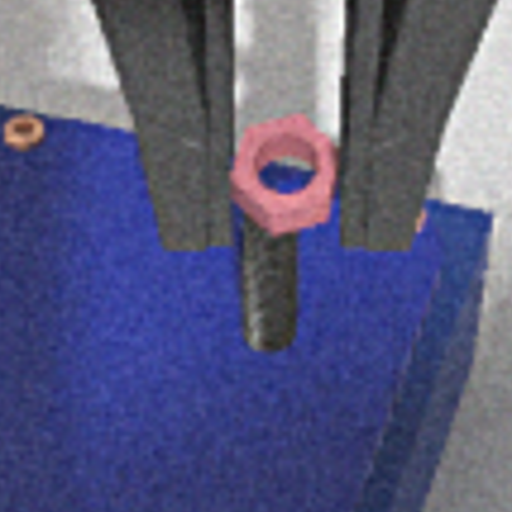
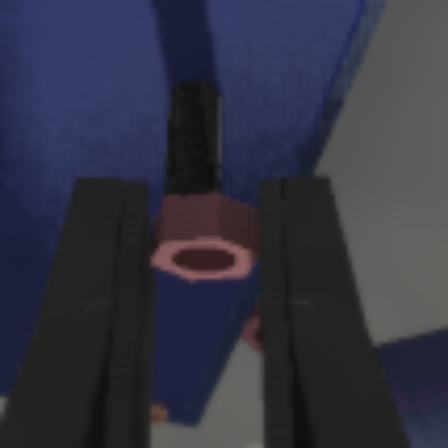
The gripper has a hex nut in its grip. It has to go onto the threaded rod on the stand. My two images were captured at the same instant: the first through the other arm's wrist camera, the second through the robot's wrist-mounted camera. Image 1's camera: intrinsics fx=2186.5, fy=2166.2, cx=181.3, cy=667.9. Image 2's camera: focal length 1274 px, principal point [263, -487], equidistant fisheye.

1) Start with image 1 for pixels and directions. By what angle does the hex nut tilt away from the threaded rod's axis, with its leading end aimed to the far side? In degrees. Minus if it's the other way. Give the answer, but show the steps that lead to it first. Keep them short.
If it were straight, the hex nut would be seen about 45° from end-on
It's seen about 25° from end-on
Its rear end leans 45 - 25 = 20° to the near side, so its leading end points to the far side
=> +20
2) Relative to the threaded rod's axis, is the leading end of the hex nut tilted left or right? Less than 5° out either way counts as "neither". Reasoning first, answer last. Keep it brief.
Leading end at [286, 186]
10 mm back along its center line: [285, 141]
If it were straight, that would be at [288, 110]
The difference has a component of 2.8 px left
At about 10.56 px/mm, that's 2.8 / 10.56 = 0.3 mm
Its rear end leans asin(0.3 / 10) = 2° that way, so its leading end points right
=> neither
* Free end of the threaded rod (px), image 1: [271, 212]
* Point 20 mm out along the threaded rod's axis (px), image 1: [274, 57]
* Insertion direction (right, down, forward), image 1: [0.02, 0.54, 0.84]
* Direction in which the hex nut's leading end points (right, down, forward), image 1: [0.06, 0.22, 0.97]
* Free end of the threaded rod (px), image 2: [192, 207]
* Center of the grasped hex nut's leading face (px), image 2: [206, 214]
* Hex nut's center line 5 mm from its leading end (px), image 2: [204, 258]
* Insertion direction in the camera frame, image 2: [-0.03, -0.22, 0.97]
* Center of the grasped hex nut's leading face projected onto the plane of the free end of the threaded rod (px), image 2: [206, 198]
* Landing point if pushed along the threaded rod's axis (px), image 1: [286, 203]
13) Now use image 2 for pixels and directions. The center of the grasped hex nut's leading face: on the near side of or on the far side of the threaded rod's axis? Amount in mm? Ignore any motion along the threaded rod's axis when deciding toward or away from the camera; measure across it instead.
1.3 mm to the near side
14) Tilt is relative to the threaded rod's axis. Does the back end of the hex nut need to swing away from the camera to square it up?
No
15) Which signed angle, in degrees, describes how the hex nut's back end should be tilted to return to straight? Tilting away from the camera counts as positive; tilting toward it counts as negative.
-20°
